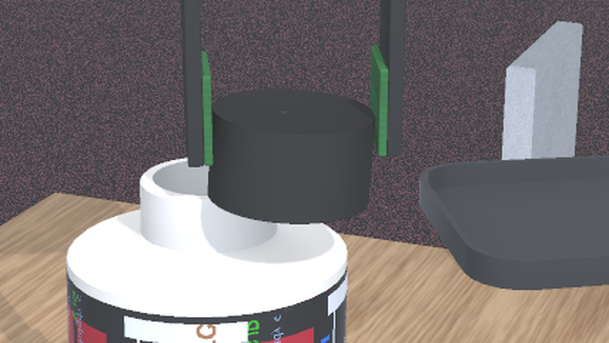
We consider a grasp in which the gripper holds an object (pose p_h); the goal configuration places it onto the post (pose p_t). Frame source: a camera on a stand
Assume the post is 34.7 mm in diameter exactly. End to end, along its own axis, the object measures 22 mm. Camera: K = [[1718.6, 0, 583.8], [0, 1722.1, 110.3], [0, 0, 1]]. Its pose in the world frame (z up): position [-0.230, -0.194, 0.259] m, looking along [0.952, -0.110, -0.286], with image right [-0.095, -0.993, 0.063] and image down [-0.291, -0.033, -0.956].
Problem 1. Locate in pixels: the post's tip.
(209, 177)
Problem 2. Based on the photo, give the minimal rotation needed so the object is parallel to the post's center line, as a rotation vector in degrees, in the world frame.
[-3, -1, 0]
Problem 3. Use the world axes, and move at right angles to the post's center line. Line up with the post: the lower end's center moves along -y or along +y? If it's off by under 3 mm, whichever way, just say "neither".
+y
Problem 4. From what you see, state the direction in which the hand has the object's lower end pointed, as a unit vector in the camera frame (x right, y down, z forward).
[-0.11, 0.96, 0.26]
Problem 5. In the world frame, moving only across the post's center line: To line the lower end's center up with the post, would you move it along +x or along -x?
+x
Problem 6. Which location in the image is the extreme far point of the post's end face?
(210, 156)
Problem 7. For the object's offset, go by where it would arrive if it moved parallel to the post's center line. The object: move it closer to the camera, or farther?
Farther
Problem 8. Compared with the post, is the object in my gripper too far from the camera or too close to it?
It's too close to the camera.
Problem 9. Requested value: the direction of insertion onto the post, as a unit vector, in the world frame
[0.00, 0.00, -1.00]
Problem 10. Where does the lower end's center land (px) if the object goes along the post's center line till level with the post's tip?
(288, 201)
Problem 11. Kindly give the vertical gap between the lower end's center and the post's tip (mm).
1.1
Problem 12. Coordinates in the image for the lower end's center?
(288, 197)
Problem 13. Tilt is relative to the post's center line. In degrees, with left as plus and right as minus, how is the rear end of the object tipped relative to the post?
-3°
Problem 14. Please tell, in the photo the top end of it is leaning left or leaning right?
right
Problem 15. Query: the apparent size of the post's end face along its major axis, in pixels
132
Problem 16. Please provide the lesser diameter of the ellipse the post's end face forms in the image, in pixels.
42
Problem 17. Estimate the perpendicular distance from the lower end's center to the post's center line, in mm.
27.1
